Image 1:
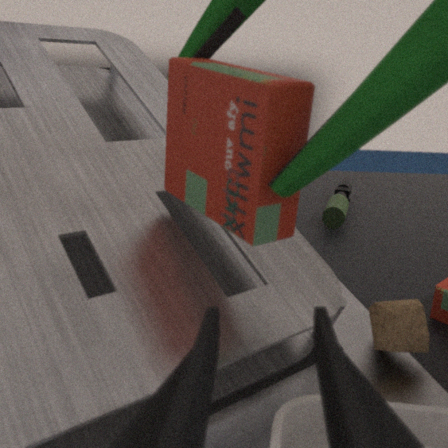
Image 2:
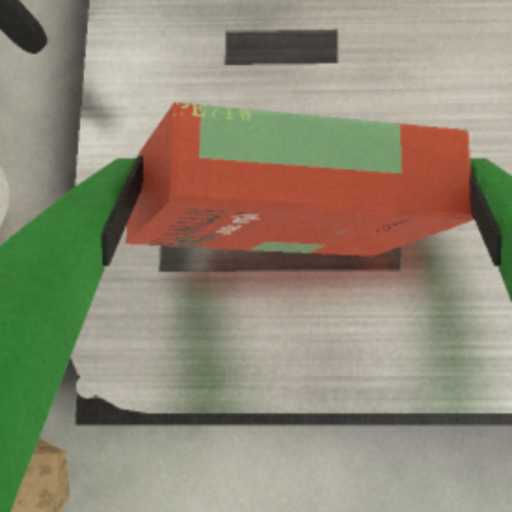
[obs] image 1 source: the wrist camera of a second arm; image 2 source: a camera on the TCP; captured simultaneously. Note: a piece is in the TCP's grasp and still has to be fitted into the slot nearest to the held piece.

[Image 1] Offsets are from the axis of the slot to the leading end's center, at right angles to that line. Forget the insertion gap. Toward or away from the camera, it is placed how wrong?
Too much toward the camera
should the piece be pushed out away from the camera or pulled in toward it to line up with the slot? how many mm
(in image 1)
pushed out away from the camera, 4.2 mm
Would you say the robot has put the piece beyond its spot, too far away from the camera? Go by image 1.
No
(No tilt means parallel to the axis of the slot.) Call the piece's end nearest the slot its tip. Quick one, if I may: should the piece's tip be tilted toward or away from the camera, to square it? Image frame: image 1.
Away
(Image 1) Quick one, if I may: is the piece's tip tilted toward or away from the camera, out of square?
Toward
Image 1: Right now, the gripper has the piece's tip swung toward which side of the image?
Right
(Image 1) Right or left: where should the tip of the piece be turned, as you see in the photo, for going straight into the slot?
left
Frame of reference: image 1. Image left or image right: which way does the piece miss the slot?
Image right
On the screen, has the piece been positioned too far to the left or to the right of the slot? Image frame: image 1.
It has been positioned too far to the right.
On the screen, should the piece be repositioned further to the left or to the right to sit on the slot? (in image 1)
It should be repositioned further to the left.
